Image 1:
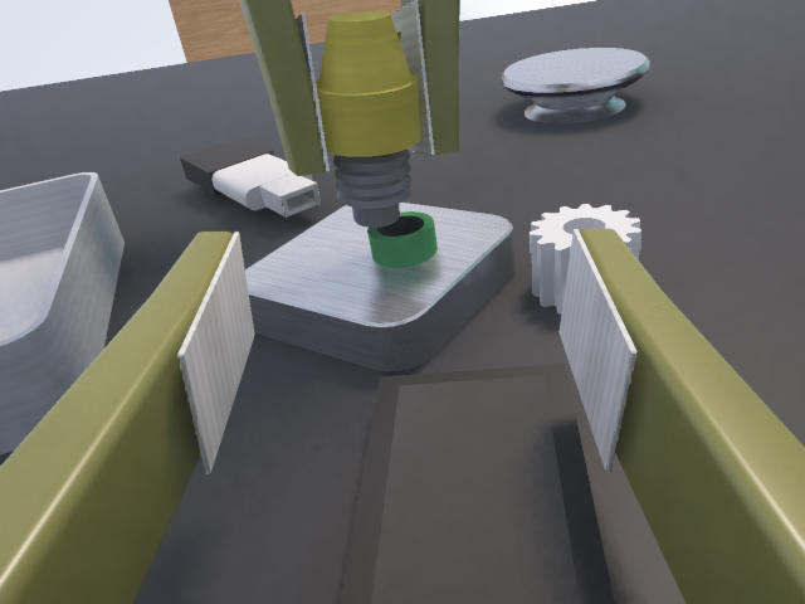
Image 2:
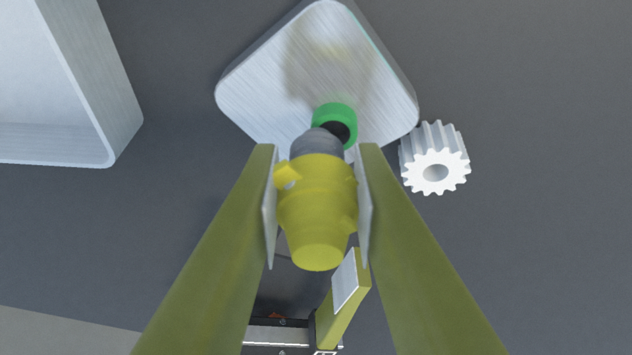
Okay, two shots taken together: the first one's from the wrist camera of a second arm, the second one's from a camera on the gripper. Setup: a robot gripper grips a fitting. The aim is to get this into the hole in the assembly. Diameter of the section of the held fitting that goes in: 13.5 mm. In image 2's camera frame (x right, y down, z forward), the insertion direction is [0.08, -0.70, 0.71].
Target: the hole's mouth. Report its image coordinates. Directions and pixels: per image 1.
(400, 225)
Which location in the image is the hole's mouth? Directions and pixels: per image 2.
(333, 134)
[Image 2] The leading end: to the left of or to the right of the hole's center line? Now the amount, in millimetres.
Left, 6.6 mm
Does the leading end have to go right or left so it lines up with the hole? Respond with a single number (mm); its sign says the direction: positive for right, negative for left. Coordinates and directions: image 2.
6.6
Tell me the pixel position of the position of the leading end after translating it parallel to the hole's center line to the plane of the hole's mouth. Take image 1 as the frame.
(379, 231)
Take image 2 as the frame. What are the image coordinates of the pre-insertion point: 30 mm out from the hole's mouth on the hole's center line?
(329, 186)
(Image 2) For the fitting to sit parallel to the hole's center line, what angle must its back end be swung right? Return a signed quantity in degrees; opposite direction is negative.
-4.9
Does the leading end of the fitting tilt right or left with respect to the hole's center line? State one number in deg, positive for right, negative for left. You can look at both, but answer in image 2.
-4.9
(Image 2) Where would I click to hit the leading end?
(316, 139)
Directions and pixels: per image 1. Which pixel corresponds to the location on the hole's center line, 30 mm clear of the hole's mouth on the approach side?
(384, 126)
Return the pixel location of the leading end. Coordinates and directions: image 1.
(376, 217)
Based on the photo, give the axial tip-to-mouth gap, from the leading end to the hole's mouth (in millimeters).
4.3 mm
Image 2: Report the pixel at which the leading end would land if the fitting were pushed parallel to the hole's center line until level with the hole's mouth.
(317, 133)
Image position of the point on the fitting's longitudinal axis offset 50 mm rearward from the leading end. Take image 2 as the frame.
(317, 244)
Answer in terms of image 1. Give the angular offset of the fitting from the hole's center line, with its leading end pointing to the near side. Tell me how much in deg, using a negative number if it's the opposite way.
-0.9
